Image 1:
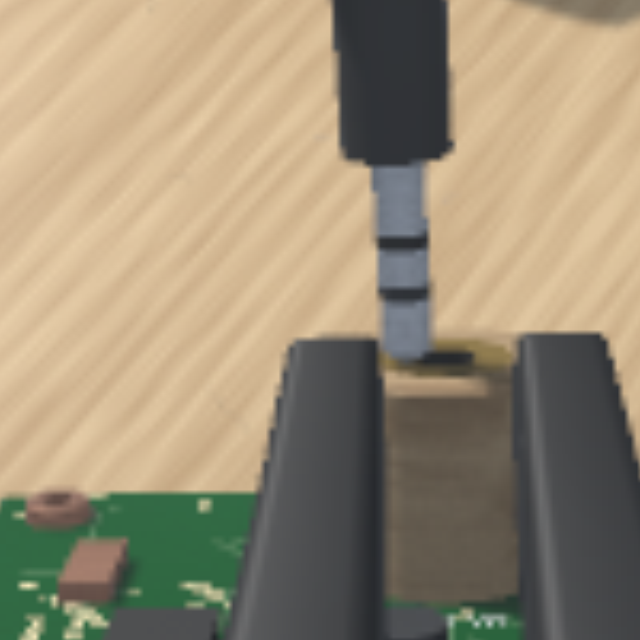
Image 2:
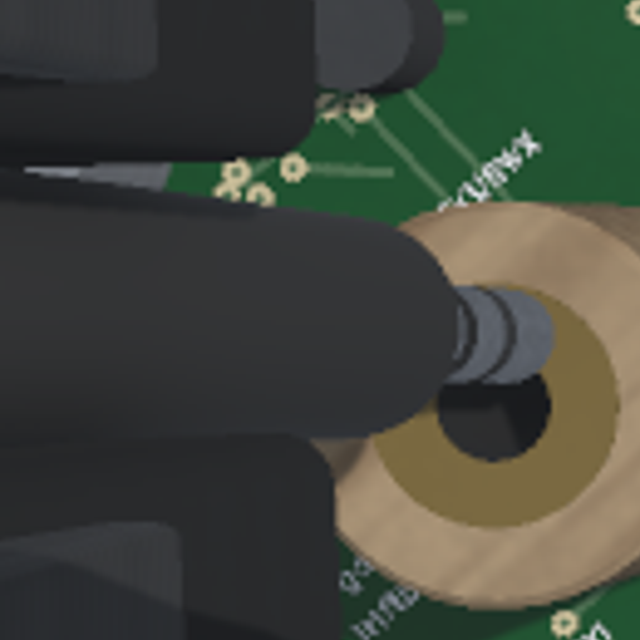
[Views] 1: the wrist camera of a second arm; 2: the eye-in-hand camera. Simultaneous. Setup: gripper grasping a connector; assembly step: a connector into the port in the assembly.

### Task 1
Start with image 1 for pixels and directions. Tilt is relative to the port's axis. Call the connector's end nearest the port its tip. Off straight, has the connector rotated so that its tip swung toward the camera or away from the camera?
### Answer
Away from the camera

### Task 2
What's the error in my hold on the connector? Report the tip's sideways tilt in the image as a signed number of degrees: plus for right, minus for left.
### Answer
2°

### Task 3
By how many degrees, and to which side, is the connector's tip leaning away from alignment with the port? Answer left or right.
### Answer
2 degrees, right

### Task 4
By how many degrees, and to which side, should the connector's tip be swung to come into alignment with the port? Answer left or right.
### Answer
2 degrees, left

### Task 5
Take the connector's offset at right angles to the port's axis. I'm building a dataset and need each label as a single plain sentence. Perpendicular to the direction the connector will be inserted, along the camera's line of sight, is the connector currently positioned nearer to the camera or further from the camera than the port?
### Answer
It is positioned nearer to the camera.

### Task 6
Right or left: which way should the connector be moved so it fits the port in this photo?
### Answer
right

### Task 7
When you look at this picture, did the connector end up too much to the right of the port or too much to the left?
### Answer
left
